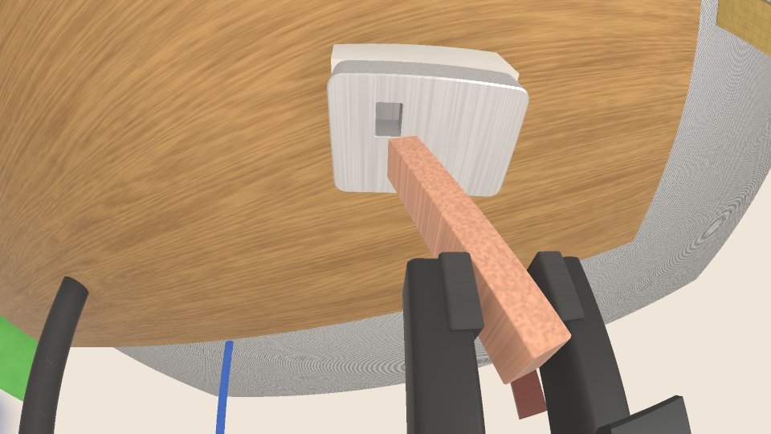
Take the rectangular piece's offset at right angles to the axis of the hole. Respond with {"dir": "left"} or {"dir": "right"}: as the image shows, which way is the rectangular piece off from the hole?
{"dir": "right"}
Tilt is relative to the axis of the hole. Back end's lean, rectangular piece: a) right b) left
a
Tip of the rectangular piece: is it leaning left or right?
Left.
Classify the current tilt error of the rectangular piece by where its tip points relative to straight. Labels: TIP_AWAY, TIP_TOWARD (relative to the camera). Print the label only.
TIP_AWAY
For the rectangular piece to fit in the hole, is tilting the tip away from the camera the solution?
No
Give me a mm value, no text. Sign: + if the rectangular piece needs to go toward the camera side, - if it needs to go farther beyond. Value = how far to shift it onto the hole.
1.1
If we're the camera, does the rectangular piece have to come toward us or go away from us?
toward us
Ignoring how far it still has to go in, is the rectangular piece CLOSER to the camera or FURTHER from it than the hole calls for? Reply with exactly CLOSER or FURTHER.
FURTHER
